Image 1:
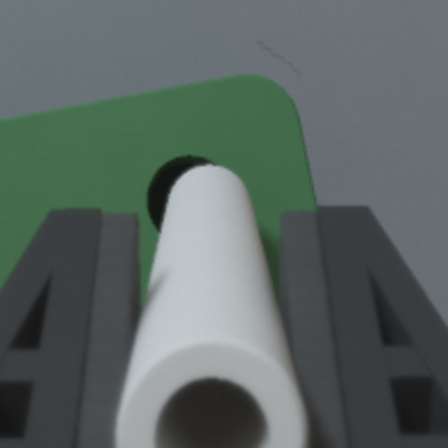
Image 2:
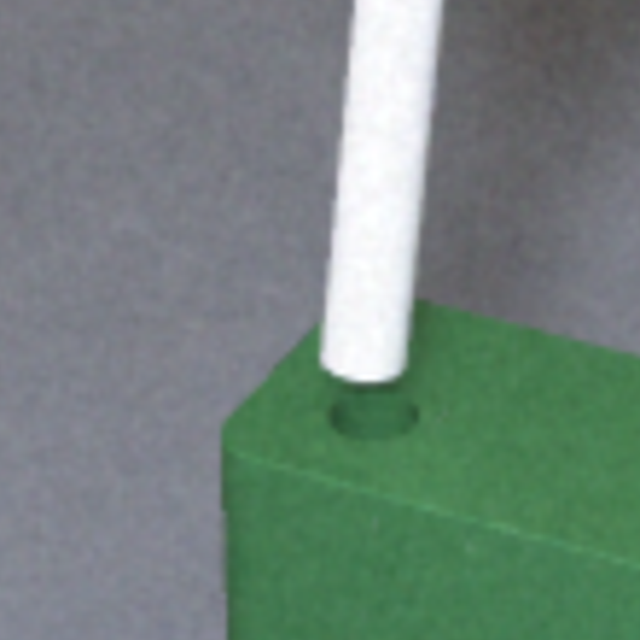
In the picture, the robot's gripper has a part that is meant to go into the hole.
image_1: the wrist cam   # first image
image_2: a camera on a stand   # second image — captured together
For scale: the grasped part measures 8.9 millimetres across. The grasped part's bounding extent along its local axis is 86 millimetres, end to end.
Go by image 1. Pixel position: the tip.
(209, 208)
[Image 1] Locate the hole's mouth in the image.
(189, 199)
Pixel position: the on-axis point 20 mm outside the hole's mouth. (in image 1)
(193, 196)
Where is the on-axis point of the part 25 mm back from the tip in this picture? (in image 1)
(209, 243)
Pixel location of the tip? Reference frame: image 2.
(363, 360)
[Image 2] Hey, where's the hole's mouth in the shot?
(373, 416)
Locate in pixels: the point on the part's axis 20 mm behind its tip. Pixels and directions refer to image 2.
(380, 186)
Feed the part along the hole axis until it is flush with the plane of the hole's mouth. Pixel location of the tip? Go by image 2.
(364, 405)
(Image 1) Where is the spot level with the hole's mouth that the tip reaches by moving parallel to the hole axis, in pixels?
(207, 209)
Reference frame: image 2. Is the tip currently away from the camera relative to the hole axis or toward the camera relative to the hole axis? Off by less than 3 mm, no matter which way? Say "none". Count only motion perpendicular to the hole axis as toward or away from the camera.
none
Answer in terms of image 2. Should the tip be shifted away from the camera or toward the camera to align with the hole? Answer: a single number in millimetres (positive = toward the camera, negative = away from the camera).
2.0
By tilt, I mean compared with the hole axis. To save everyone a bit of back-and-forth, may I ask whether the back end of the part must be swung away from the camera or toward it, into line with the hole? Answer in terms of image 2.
Toward
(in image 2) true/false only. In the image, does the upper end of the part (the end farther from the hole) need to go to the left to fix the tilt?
true
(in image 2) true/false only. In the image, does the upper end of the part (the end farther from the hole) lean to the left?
false
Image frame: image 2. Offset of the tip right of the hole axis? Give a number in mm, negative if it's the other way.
-1.0
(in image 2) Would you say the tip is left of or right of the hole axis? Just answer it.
Left
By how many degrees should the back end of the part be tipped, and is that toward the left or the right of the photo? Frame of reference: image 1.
2°, toward the right.
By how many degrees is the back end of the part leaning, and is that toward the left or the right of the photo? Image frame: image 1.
2°, toward the left.
